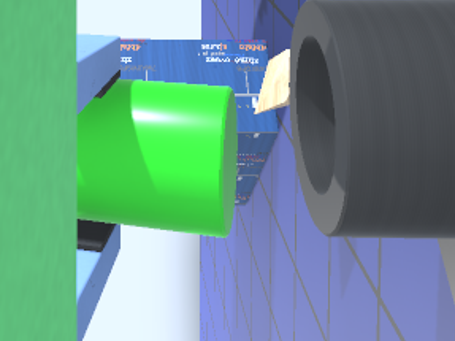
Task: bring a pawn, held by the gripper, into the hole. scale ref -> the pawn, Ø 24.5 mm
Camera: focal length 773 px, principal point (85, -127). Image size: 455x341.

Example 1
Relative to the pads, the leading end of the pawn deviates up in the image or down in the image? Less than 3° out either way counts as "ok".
ok
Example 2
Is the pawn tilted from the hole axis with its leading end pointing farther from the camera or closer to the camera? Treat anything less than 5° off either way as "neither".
closer
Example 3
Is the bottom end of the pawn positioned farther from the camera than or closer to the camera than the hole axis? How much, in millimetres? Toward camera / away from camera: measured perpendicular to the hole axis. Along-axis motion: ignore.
0 mm
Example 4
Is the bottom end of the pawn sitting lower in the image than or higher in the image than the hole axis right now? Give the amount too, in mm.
8 mm lower
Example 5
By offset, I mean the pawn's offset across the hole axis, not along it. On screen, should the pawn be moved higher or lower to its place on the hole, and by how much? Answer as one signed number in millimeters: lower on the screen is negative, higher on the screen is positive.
+8 mm
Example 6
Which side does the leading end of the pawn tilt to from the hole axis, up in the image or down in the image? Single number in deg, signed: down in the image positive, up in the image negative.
4
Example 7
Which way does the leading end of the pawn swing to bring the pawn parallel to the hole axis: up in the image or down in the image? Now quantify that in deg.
4° up
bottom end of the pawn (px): (230, 160)
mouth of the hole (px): (313, 112)
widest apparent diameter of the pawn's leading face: 144 px
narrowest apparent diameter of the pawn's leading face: 14 px
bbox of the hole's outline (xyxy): [296, 35, 335, 194]
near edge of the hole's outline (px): (334, 110)
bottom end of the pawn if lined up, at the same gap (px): (228, 111)
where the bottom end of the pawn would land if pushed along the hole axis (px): (318, 161)
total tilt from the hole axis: 15°
